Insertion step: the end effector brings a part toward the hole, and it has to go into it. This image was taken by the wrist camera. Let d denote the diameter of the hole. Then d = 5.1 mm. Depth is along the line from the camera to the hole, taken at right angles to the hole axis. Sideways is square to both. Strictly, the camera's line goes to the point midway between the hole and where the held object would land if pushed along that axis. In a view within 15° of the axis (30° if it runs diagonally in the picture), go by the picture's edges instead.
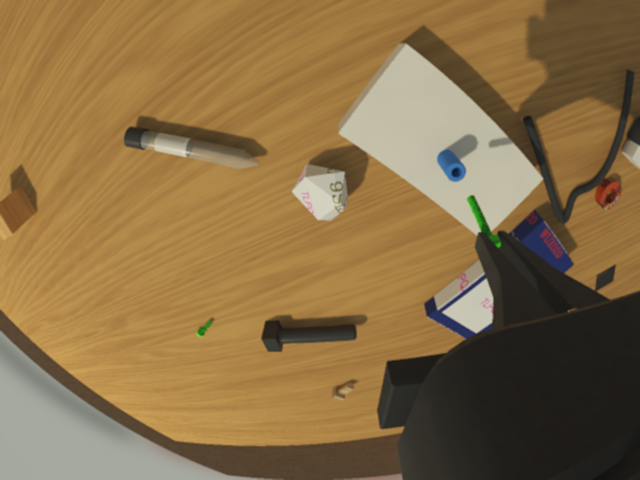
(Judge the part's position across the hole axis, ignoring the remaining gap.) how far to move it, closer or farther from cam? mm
closer, 7 mm

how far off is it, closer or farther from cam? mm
farther, 7 mm

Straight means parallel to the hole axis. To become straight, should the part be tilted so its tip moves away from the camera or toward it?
It should be tilted so its tip moves away from the camera.
